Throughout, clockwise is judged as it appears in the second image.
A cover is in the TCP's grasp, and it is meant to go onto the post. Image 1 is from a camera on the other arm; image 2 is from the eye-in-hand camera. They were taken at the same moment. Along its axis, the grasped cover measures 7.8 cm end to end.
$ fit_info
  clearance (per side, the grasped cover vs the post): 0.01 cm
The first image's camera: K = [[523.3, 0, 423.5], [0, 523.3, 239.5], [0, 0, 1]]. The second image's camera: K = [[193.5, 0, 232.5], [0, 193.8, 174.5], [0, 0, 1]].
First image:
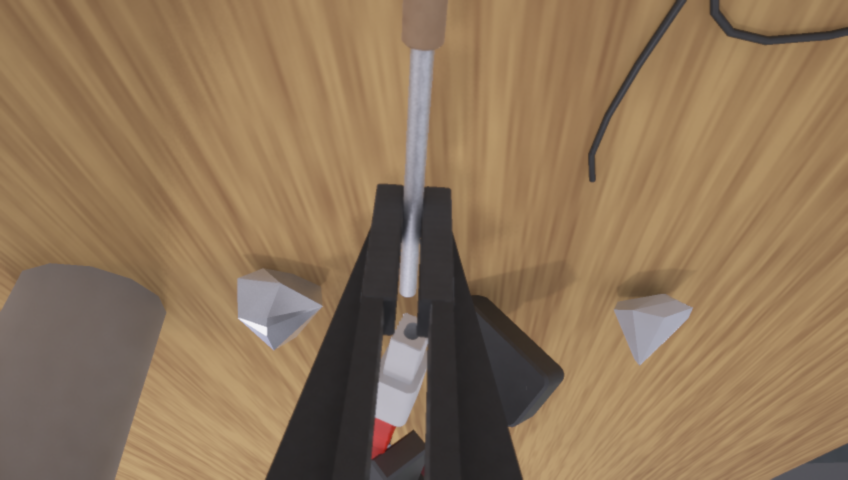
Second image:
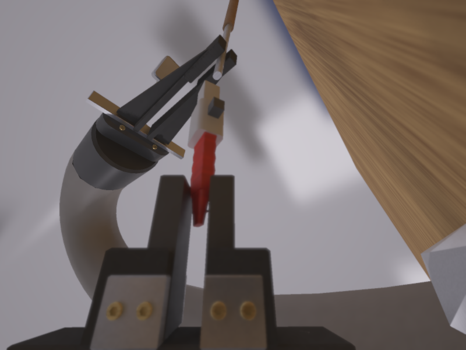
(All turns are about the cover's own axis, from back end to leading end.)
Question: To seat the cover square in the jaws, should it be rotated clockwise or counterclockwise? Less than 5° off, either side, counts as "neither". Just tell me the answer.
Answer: Counterclockwise

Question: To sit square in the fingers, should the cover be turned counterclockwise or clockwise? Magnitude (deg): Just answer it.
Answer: 29.4° counterclockwise

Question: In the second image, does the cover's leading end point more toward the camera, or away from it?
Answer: Away
